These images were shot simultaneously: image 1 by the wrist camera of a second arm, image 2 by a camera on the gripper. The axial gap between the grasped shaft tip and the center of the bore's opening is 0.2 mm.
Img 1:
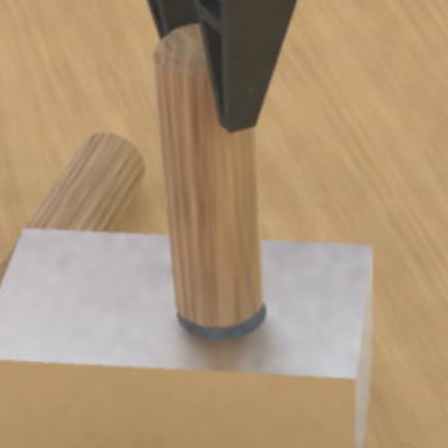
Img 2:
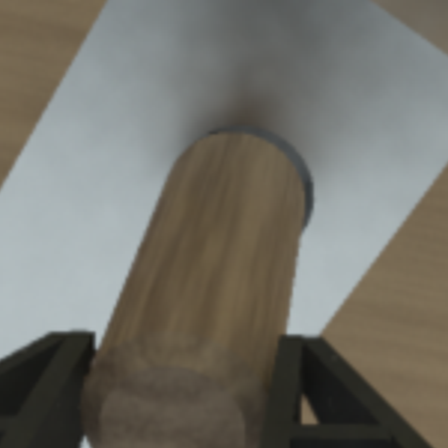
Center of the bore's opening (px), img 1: (221, 312)
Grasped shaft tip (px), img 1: (220, 308)
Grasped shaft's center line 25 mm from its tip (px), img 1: (211, 190)
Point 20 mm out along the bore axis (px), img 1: (216, 218)
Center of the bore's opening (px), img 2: (243, 195)
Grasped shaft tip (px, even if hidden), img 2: (236, 195)
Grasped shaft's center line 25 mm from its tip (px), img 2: (211, 287)
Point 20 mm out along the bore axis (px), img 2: (227, 265)
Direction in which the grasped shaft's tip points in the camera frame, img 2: [0.06, -0.54, 0.84]
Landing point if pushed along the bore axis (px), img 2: (236, 195)
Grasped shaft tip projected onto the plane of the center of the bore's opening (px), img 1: (220, 309)
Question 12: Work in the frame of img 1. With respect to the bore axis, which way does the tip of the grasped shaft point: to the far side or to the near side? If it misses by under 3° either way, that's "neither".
neither
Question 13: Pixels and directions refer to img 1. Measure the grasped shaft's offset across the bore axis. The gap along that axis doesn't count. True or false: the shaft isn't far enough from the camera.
False
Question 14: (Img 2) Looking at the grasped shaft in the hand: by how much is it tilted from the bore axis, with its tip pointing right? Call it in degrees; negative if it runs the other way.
1
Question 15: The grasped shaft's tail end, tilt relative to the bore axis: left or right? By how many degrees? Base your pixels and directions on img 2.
1° left
